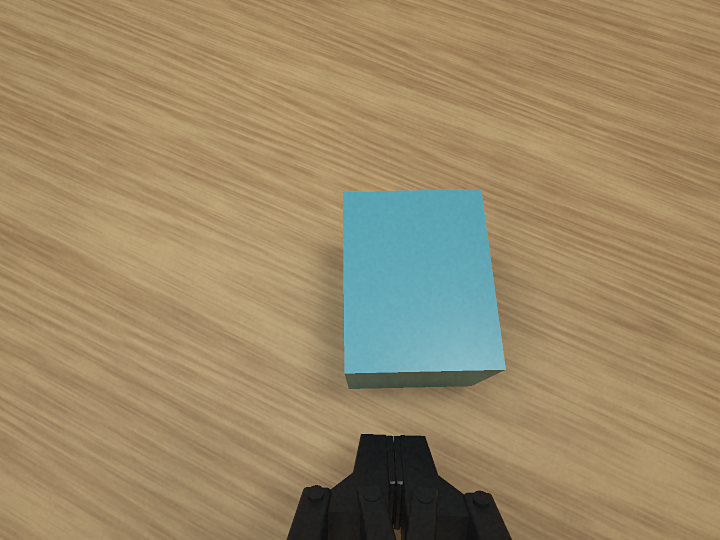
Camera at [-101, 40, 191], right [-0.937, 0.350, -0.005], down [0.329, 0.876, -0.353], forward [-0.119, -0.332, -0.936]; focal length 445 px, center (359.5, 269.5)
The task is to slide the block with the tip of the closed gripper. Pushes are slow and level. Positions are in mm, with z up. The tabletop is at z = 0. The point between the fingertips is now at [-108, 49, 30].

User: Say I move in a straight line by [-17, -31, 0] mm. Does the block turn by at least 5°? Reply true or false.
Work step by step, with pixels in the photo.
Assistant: The push goes from [391, 457] to [403, 353].
In the photo, it goes mostly up.
The center of mass is at [411, 295]. Projected to the push's height, it's at [412, 290].
The push's line passes through the center of mass.
Pushing up, through the center of mass, slides it with almost no turn.
Answer: false

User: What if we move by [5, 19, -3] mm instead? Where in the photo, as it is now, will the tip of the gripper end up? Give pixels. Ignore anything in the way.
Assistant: [397, 523]

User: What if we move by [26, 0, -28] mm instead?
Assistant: [324, 480]

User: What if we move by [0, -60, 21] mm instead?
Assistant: [328, 277]

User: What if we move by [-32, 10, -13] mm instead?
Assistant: [482, 450]

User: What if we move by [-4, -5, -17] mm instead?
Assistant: [394, 439]

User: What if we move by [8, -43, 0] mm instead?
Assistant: [326, 346]

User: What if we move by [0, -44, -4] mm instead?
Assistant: [346, 337]
